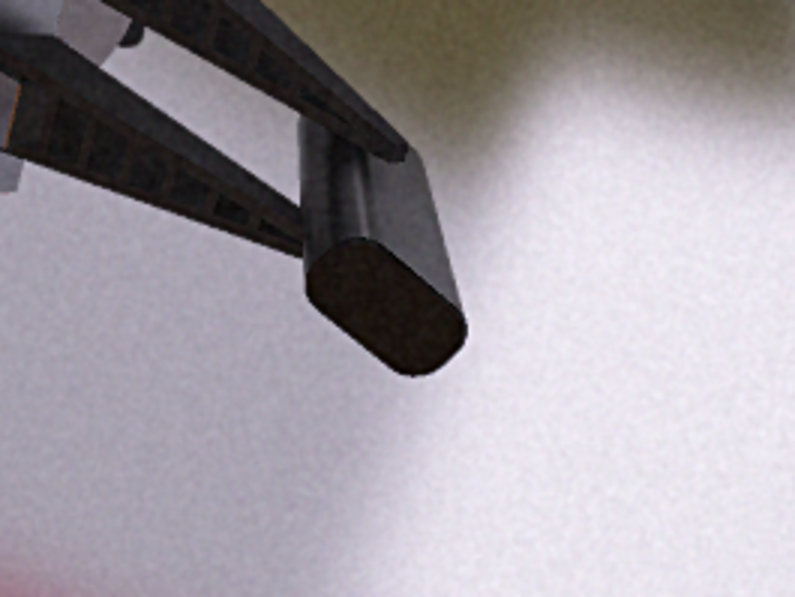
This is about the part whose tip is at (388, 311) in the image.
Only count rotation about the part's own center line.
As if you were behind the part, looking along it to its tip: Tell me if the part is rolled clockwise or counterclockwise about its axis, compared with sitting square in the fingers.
Counterclockwise
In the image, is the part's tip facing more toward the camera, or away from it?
Toward
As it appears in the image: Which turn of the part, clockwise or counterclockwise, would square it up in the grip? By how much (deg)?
Counterclockwise, 28°
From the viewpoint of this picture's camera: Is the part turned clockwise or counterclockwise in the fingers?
Clockwise
